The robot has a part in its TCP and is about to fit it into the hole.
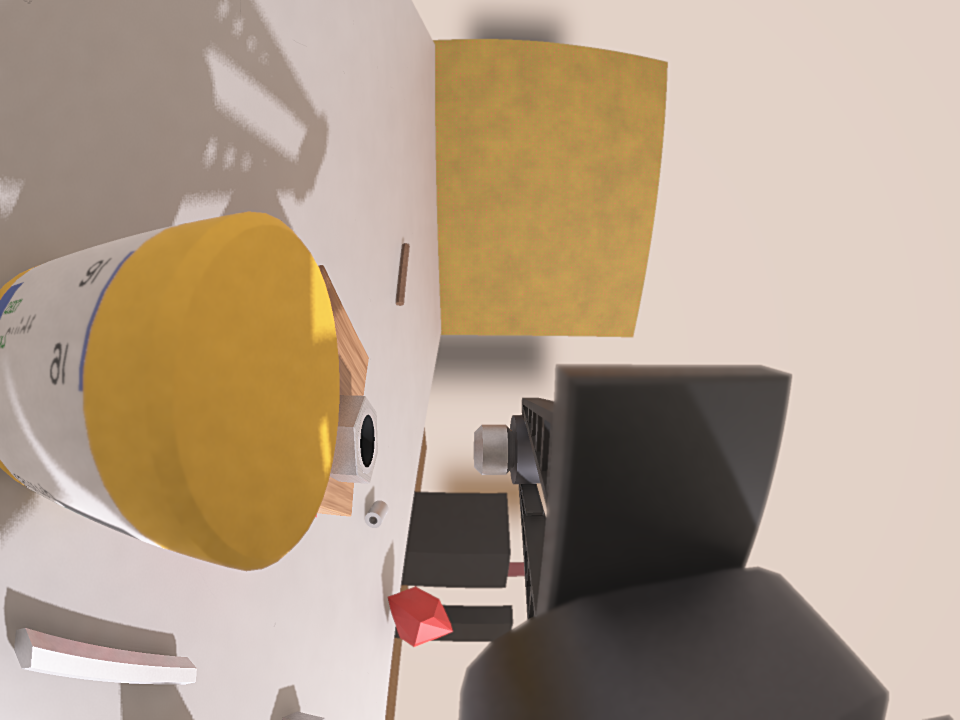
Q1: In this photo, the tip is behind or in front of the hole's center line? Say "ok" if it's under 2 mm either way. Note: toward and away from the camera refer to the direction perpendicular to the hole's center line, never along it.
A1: behind
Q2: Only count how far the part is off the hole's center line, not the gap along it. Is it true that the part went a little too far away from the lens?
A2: Yes
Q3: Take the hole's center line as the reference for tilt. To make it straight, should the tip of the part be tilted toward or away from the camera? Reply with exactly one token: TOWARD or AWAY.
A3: AWAY
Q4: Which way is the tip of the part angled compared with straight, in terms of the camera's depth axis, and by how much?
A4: Toward the camera, 2°
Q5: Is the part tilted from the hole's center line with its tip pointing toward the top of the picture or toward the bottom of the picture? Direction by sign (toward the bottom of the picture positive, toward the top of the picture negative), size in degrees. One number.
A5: 0
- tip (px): (474, 449)
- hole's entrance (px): (367, 441)
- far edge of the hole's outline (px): (374, 441)
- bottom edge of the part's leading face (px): (474, 467)
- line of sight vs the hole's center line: 74 degrees
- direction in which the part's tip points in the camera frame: [-1.00, -0.01, -0.04]
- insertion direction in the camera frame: [-1.00, -0.01, 0.00]
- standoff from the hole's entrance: 37.1 mm
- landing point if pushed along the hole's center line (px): (372, 447)
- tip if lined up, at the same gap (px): (473, 443)
